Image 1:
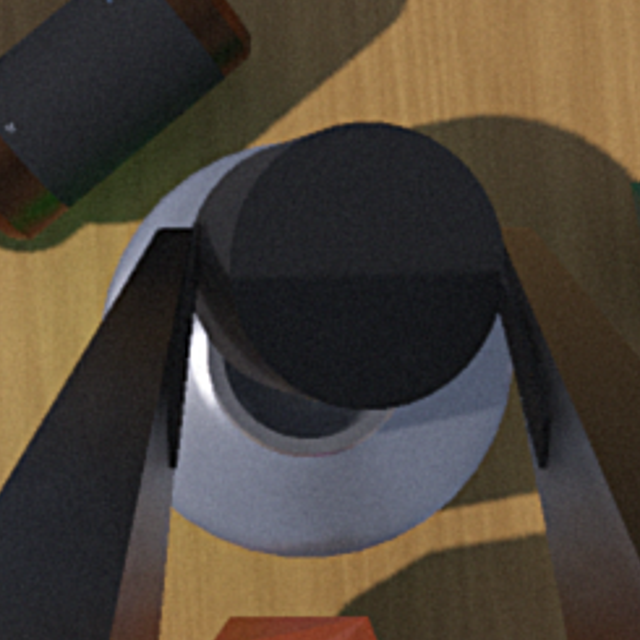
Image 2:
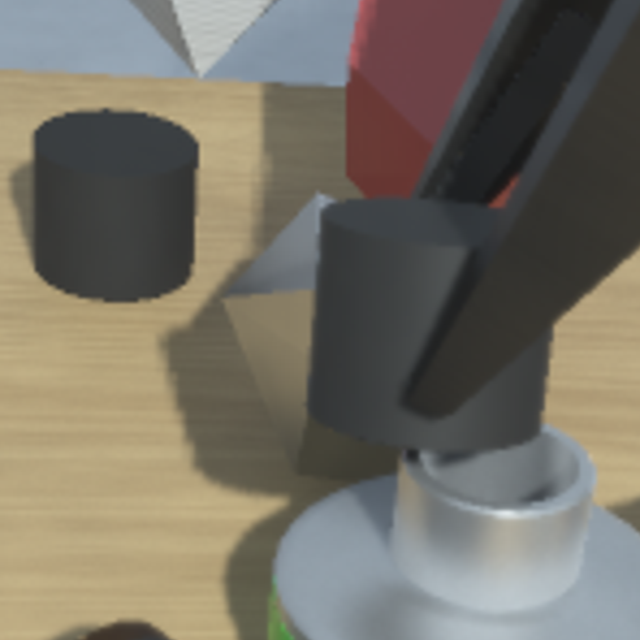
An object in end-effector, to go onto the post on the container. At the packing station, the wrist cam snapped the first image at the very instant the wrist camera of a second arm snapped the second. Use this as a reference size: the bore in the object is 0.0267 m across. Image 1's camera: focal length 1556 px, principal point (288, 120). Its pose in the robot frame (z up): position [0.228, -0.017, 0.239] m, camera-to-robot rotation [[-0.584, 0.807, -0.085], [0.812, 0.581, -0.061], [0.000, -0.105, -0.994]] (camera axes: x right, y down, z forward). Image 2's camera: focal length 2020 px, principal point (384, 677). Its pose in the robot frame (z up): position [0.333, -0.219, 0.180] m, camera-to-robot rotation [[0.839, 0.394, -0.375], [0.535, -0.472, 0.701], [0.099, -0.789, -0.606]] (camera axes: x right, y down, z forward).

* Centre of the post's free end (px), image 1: (308, 352)
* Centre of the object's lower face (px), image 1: (309, 265)
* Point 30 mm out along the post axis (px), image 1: (311, 364)
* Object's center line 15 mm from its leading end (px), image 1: (343, 265)
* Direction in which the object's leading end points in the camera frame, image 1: [-0.25, 0.09, 0.96]
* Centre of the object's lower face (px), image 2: (423, 417)
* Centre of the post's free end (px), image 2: (499, 459)
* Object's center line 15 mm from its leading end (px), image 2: (435, 303)
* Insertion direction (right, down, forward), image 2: [-0.10, 0.79, 0.61]
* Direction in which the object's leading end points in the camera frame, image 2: [-0.09, 0.91, 0.39]
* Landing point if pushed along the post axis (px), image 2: (418, 454)
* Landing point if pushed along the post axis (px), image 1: (308, 266)

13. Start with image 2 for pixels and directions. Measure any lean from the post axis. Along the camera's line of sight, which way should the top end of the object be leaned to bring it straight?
Toward the camera

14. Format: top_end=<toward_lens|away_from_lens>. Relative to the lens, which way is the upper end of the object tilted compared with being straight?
top_end=away_from_lens

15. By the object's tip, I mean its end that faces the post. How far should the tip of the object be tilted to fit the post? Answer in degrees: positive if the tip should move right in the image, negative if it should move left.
-2°

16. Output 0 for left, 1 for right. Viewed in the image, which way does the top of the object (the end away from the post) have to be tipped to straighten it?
1

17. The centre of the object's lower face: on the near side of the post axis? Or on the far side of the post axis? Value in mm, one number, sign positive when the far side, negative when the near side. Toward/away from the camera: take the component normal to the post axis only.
-1.6
